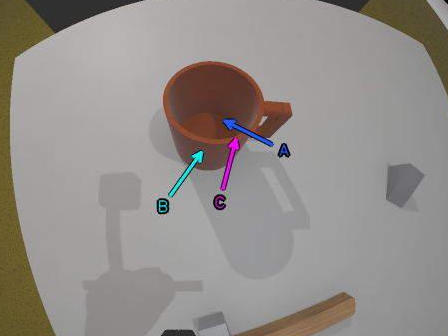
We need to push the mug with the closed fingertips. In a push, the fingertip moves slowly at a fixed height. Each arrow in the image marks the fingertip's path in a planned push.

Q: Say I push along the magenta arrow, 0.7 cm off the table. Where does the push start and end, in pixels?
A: From [223, 188] to [235, 139]

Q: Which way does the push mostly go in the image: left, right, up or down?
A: up

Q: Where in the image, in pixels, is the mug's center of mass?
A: [216, 125]

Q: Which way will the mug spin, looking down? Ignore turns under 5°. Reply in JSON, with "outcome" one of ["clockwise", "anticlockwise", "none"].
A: {"outcome": "anticlockwise"}
